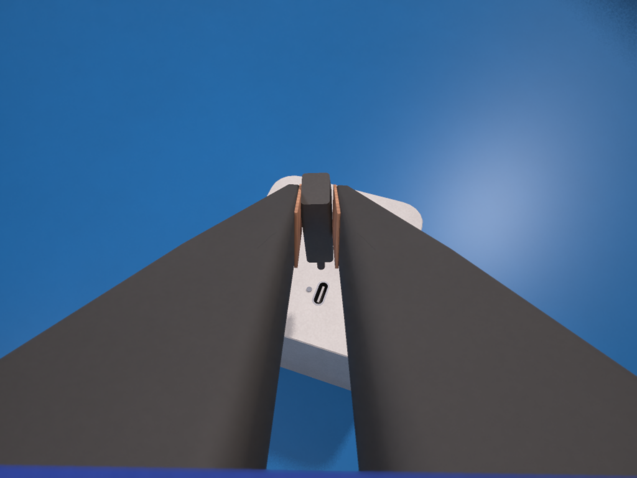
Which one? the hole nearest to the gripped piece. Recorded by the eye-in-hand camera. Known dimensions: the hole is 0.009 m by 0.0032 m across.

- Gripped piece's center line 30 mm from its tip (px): (316, 197)
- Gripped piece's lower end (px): (321, 259)
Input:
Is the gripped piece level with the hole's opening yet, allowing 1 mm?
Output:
No
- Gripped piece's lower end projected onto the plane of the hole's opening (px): (320, 286)
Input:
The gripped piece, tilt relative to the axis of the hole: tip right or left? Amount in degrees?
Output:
Right, 4°
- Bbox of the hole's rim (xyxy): [313, 282, 327, 304]
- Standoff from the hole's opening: 17.8 mm
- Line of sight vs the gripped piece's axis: 34°
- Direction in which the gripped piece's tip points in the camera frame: [0.05, 0.60, 0.80]
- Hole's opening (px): (320, 293)
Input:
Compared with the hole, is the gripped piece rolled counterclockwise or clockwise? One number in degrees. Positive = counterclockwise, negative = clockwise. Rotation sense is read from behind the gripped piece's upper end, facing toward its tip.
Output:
18
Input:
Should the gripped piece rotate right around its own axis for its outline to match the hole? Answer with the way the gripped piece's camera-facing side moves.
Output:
No
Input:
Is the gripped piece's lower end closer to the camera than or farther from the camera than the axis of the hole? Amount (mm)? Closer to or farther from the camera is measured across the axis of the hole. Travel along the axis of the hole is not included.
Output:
Farther, 2.6 mm
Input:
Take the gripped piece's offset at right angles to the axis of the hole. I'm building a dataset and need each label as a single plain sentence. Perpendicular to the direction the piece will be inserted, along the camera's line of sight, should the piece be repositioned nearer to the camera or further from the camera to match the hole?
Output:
It should be repositioned nearer to the camera.
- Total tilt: 4°
